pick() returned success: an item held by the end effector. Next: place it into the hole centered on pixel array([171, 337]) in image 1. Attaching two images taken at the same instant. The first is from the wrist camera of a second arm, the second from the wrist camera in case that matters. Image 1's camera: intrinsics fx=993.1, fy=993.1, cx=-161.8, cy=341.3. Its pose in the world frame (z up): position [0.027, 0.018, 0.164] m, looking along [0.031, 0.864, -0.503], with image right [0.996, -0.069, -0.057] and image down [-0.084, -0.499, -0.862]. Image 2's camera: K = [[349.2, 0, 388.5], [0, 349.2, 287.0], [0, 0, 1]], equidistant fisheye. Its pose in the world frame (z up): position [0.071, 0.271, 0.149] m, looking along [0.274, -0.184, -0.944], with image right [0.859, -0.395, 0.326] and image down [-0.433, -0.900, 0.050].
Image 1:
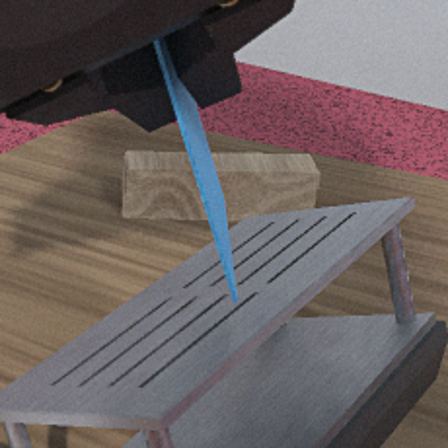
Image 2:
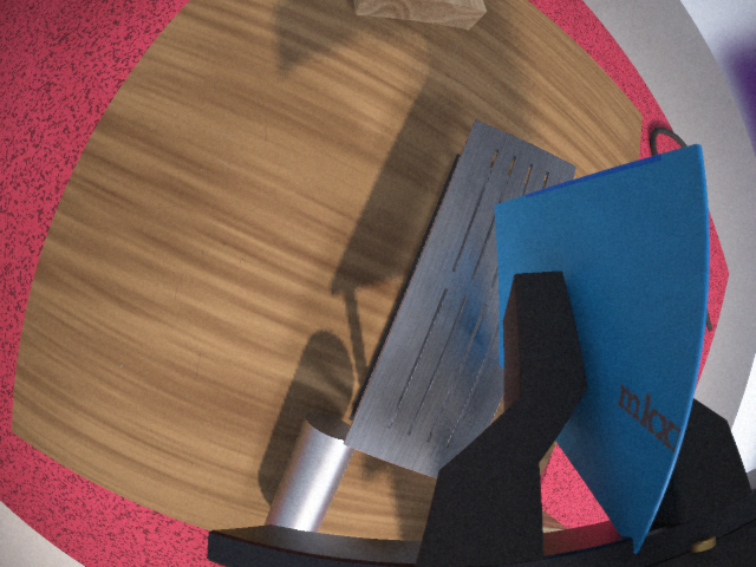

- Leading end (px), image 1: (228, 246)
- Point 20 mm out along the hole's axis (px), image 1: (151, 255)
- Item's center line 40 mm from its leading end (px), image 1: (184, 100)
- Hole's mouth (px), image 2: (457, 374)
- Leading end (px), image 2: (499, 286)
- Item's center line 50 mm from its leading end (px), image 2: (566, 322)
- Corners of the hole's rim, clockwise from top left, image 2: (482, 306), (485, 307), (430, 440), (427, 439)
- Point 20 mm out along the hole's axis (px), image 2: (469, 384)
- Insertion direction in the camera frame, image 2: [0.01, 0.09, 1.00]
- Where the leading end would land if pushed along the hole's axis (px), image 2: (491, 289)
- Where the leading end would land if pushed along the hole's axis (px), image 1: (237, 285)
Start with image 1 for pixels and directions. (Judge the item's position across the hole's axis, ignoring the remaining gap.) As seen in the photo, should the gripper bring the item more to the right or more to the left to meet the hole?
It should bring it more to the left.
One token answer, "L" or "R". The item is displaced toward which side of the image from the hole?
R
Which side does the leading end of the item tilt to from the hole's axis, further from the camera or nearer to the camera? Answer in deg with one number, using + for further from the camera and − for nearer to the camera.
13
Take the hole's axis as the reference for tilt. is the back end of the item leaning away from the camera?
no
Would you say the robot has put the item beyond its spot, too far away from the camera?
Yes
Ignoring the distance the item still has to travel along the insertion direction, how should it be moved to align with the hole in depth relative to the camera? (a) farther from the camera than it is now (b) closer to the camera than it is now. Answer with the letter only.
b
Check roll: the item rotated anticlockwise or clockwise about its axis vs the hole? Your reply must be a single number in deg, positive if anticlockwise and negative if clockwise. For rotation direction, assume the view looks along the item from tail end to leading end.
27
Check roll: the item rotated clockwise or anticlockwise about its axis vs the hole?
Anticlockwise
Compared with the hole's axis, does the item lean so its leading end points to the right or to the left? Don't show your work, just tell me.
Right
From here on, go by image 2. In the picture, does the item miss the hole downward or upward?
It misses upward in the picture.
